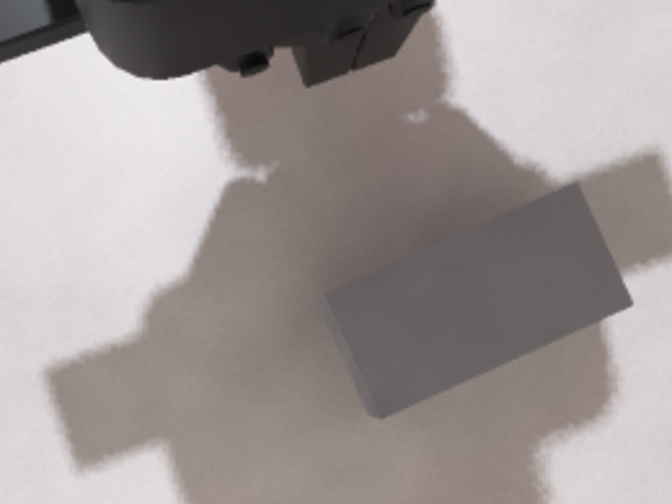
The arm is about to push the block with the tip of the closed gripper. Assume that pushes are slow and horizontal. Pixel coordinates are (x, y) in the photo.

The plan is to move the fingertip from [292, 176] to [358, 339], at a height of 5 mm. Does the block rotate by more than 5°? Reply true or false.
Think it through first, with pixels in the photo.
In the photo, it goes mostly down.
The center of mass is at [467, 303]. Projected to the push's height, it's at [462, 305].
The push's line passes left of the center of mass.
Pushing down, left of the center of mass, turns it counterclockwise.
Answer: true
